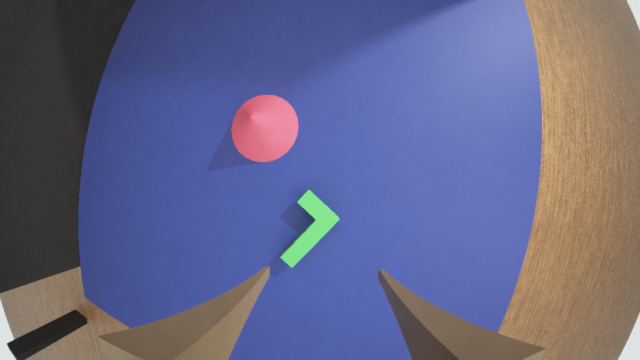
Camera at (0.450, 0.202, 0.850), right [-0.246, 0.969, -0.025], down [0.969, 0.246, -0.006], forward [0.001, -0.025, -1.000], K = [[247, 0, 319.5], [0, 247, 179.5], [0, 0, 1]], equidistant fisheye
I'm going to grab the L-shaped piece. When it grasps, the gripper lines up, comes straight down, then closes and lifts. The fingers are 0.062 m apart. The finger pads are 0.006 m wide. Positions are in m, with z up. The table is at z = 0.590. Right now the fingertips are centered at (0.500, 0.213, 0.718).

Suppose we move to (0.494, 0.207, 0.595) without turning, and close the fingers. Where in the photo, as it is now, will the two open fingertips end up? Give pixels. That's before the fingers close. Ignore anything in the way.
(290, 222) and (349, 223)

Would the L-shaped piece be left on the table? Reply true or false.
false

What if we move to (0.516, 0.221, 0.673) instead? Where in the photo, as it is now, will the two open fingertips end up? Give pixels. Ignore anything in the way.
(288, 271) and (370, 272)

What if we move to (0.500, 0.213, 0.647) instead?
(287, 241) and (361, 243)

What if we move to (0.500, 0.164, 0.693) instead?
(211, 236) and (298, 243)

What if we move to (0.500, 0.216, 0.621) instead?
(295, 235) and (360, 237)

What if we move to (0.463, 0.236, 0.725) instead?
(325, 220) and (438, 220)

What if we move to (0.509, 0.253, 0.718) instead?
(333, 300) and (432, 295)

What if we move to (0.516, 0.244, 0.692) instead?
(316, 288) and (404, 286)

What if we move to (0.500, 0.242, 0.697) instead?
(318, 271) and (410, 269)
